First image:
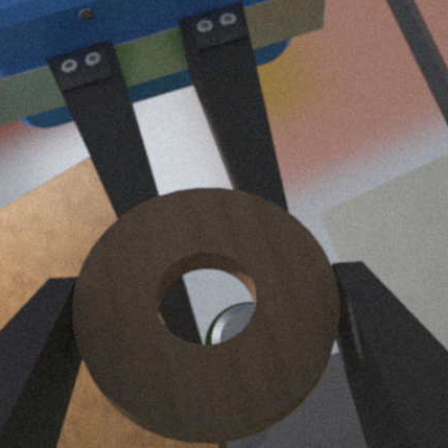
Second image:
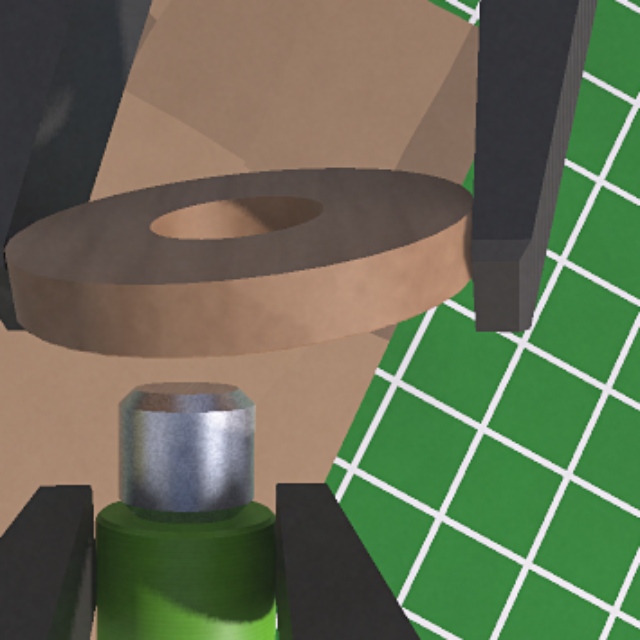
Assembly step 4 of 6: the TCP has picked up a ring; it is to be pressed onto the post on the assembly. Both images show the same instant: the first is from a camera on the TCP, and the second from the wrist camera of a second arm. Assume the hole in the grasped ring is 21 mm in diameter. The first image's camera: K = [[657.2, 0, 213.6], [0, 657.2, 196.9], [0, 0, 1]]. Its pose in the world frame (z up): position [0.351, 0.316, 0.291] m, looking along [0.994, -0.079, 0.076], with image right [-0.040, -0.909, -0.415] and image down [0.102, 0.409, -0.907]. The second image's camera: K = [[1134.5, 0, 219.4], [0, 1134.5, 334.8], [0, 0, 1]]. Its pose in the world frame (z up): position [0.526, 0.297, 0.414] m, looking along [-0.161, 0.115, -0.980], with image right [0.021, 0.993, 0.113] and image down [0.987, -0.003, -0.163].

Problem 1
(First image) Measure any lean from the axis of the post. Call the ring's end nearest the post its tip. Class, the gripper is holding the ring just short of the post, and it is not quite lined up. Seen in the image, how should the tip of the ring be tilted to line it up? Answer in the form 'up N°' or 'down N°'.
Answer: up 16°
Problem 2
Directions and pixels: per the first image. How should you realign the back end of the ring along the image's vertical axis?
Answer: Tilt it down
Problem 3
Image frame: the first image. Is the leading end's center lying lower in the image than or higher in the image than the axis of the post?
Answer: higher
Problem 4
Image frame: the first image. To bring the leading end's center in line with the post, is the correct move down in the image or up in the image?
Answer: down
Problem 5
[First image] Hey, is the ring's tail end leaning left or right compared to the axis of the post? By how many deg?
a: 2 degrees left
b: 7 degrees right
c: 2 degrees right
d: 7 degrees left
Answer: c
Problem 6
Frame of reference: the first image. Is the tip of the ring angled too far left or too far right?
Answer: Too far left
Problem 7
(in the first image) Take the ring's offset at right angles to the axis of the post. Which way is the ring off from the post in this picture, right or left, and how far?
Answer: Left, 8.9 mm
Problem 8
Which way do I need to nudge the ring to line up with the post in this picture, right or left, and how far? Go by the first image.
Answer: Right, 8.9 mm
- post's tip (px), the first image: (248, 339)
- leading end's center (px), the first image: (206, 312)
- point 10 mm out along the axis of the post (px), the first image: (248, 335)
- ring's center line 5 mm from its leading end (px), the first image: (206, 302)
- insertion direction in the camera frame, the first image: [0.06, 0.31, 0.95]
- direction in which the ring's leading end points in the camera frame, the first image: [0.02, 0.56, 0.83]
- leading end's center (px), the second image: (243, 279)
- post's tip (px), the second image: (186, 387)
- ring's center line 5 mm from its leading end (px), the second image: (239, 239)
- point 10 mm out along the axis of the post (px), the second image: (187, 310)
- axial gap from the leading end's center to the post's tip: 14.2 mm
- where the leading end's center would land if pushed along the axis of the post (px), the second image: (242, 395)
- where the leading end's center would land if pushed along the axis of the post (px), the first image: (210, 320)
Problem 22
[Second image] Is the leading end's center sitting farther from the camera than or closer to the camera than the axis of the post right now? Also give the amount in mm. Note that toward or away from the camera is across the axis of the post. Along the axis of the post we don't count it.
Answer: 7.1 mm closer
